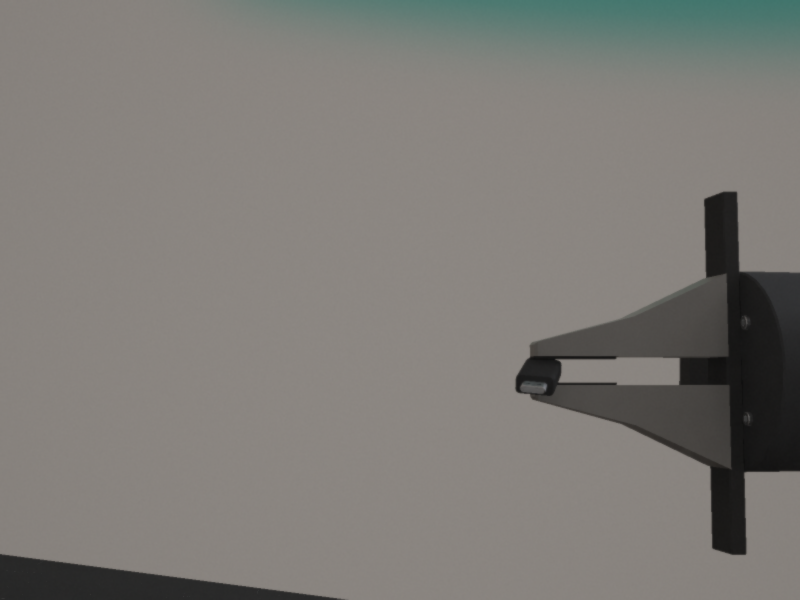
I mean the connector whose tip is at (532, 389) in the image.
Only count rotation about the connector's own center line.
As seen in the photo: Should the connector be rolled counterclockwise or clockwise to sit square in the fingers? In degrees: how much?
Counterclockwise, 5.2°
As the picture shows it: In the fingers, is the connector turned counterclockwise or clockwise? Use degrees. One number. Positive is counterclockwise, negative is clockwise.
-5.2
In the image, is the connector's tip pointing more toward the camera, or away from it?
Toward
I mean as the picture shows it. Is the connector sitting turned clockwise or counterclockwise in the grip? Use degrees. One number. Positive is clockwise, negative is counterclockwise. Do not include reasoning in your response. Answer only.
5.2
